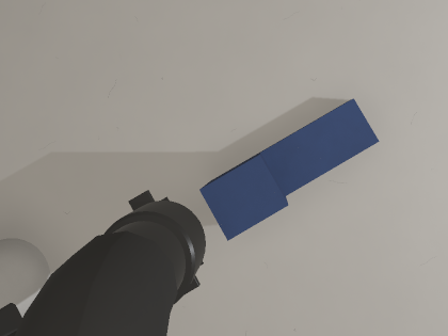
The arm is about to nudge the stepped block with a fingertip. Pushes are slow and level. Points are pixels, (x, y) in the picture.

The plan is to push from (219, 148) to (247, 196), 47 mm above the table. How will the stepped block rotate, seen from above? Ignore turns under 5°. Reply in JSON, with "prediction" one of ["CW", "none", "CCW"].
{"prediction": "CCW"}

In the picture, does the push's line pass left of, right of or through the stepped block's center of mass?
Left of it

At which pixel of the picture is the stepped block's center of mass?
(269, 177)

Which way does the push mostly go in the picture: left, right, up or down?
down
